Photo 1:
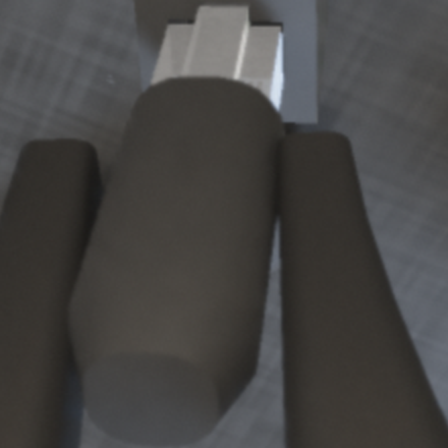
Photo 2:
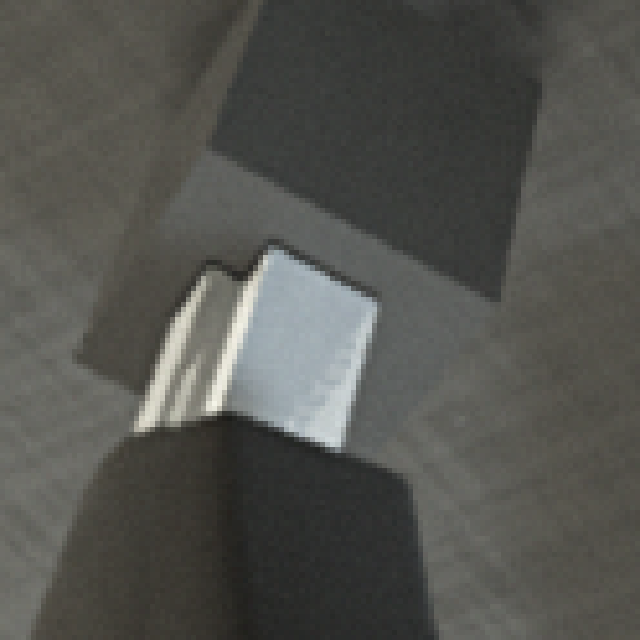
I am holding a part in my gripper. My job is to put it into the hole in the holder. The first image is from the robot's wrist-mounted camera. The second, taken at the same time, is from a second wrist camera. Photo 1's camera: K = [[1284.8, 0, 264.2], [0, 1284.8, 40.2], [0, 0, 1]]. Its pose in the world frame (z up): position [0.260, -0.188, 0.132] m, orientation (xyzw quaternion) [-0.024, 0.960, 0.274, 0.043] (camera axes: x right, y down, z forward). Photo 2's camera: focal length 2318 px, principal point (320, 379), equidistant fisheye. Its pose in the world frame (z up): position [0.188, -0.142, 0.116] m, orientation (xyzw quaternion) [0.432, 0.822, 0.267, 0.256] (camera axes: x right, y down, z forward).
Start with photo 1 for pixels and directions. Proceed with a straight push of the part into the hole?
Yes. It's lined up and straight, so guide it straight in.
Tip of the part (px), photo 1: (226, 51)
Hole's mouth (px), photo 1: (226, 49)
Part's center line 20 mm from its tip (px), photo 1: (200, 168)
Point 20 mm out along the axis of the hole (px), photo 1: (199, 166)
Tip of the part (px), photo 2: (279, 337)
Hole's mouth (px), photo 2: (277, 334)
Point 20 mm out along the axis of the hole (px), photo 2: (196, 594)
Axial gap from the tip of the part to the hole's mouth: 0.2 mm
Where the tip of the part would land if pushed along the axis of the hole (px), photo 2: (280, 335)
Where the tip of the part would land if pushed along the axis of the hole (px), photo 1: (226, 50)
